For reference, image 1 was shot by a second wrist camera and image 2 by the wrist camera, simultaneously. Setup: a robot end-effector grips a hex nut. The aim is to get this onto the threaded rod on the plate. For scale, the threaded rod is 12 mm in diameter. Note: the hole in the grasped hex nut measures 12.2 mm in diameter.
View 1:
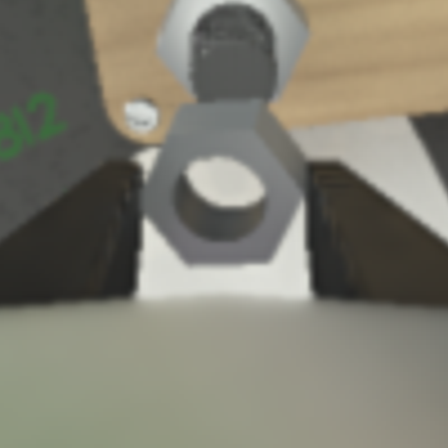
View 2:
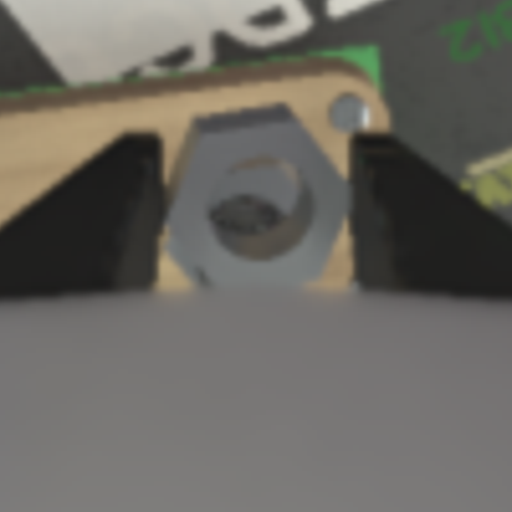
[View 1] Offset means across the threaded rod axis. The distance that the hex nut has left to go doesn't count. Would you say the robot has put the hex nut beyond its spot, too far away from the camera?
Yes
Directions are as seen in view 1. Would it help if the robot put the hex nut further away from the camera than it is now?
No
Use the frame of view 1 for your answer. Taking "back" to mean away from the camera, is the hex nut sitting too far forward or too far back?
too far back
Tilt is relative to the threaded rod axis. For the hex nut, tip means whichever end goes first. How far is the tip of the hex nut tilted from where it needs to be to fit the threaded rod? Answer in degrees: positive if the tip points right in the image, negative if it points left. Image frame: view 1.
+8°
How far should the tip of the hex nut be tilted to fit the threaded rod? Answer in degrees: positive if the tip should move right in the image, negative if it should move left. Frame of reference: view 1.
-8°
